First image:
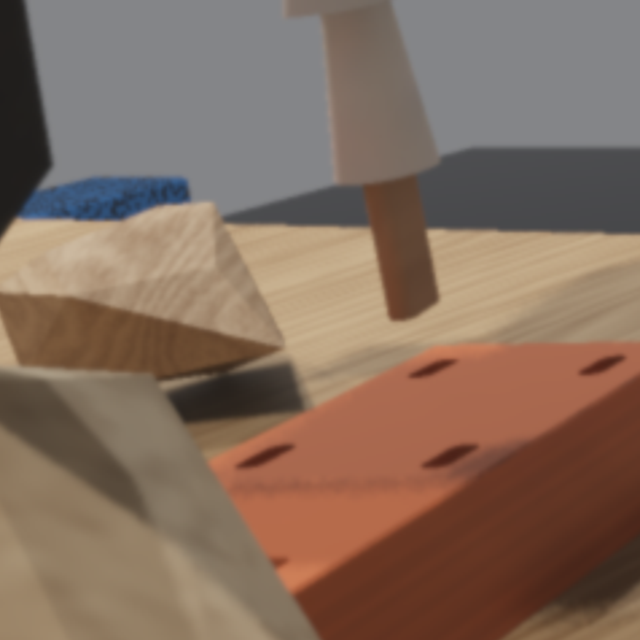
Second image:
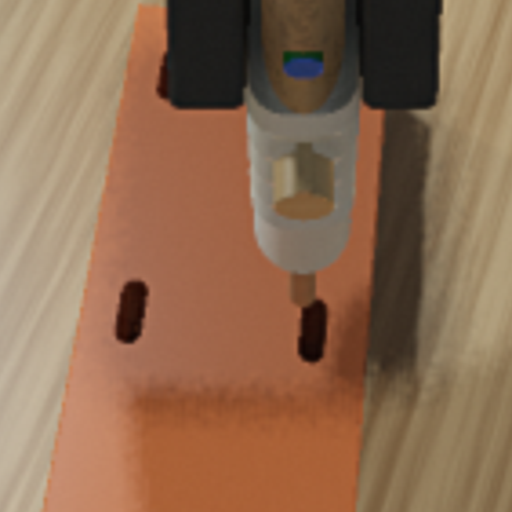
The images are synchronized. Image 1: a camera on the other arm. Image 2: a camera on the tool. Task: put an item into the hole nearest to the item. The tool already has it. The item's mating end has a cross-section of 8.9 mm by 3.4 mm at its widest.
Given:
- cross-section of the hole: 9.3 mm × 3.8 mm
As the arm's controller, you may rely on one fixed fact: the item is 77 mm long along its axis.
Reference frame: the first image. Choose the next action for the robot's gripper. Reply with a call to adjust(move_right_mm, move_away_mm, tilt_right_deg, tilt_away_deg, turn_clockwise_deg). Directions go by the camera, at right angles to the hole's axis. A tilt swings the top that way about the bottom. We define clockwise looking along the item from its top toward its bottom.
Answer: adjust(1.5, -1.3, 3, 1, 6)
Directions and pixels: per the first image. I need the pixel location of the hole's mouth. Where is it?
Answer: [450, 455]
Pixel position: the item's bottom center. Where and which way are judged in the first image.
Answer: [415, 310]
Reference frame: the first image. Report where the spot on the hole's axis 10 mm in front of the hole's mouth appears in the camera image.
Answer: [437, 369]
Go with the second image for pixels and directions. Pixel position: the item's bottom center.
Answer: [302, 274]
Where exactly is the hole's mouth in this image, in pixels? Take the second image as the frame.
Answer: [313, 330]
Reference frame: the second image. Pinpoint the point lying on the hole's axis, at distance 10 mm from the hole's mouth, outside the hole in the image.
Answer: [316, 299]
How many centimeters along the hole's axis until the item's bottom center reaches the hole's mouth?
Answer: 1.67 cm
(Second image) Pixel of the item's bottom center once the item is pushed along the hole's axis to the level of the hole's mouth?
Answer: [298, 326]
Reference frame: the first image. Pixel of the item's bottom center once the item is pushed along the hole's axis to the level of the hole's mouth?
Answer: [436, 455]
